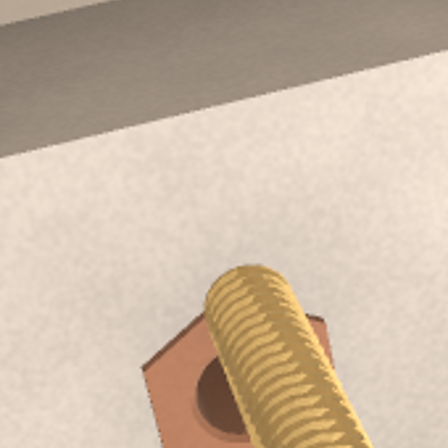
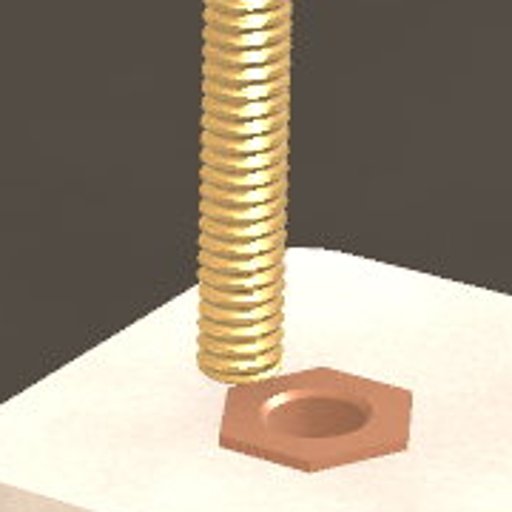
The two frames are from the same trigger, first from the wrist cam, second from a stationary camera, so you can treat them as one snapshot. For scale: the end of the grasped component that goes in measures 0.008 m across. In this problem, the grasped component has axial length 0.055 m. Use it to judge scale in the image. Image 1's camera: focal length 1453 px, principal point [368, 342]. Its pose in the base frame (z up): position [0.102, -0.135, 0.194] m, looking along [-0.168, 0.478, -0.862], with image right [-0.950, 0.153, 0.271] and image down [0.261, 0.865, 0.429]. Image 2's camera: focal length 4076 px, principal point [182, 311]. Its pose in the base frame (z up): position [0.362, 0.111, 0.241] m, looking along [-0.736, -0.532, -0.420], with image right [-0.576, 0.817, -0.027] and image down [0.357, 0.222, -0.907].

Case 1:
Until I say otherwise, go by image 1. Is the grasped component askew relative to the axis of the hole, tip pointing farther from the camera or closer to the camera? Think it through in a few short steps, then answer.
Tip at [247, 303]
20 mm back along its center line: [302, 425]
If it were straight, that would be at [301, 413]
The difference has a component of 11.6 px farther from the camera
At about 11.45 px/mm, that's 11.6 / 11.45 = 1.0 mm
Its tail end leans asin(1.0 / 20) = 3° that way, so its tip points closer to the camera
Answer: closer

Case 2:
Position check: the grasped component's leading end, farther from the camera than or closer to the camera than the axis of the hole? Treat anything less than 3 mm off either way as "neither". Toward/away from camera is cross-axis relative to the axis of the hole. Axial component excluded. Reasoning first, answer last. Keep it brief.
Image 1: tip at [247, 303], hole at [246, 393]
Image 2: tip at [239, 366], hole at [316, 412]
Let g be the gap along the axis, d the offset away from image 1's camera, and s the offset to the right in image 1
s ≈ 3.4 mm
In image 1 it looks -7.1 mm out along the axis: 0.5 g + 0.87 d - 0.02 s = -7.1
In image 2 it looks 4.3 mm out along the axis: 0.9 g - 0.18 d + 0.41 s = 4.3
Solving: g = 1.4 mm, d = -8.9 mm
Answer: closer

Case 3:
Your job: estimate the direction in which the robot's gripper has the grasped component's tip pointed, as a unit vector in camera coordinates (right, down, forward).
[-0.27, -0.48, 0.84]

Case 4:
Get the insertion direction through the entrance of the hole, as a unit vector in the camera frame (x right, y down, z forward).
[-0.27, -0.43, 0.86]

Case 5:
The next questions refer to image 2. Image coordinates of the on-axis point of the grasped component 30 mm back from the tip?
[246, 61]

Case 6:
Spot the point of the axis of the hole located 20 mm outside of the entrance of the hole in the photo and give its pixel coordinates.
[313, 206]

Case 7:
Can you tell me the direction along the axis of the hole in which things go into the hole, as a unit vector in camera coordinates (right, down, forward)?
[0.03, 0.91, 0.42]

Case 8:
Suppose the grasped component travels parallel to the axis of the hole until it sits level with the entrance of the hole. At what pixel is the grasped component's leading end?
[239, 381]

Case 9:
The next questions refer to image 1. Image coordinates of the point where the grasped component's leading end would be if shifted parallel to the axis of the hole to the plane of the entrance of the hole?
[244, 296]

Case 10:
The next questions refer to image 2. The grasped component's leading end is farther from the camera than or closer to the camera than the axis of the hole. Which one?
farther
